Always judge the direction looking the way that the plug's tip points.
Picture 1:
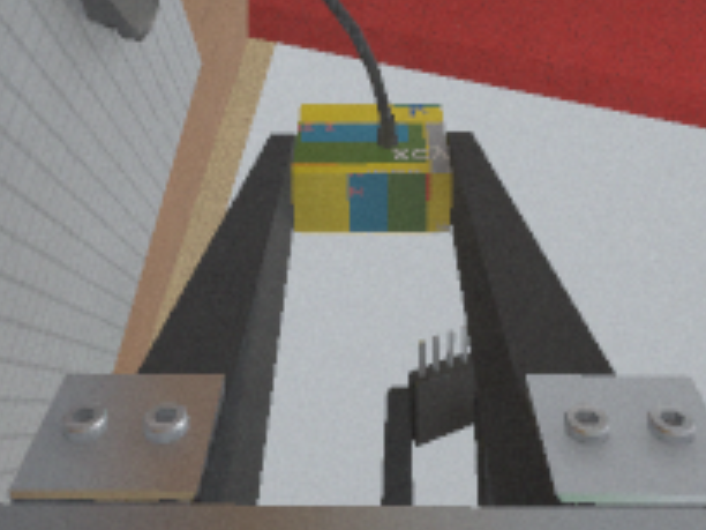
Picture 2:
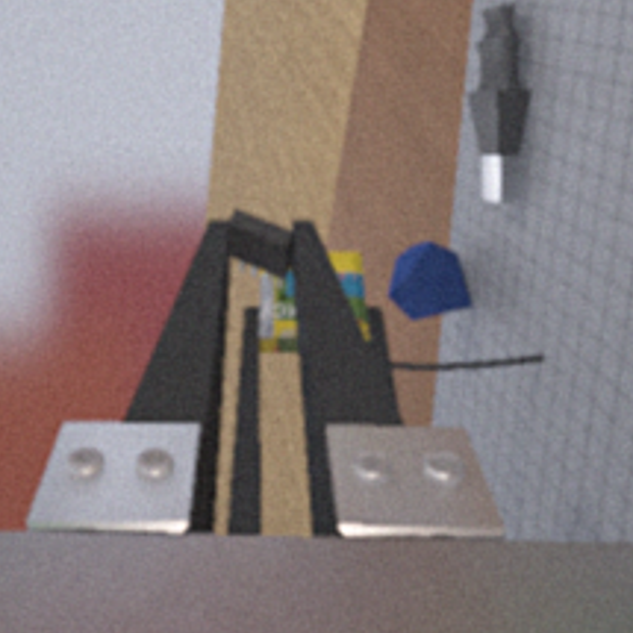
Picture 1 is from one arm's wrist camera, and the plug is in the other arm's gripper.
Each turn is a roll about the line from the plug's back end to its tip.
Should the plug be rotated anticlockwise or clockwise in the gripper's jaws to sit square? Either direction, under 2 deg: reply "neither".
anticlockwise
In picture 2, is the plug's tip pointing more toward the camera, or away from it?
away
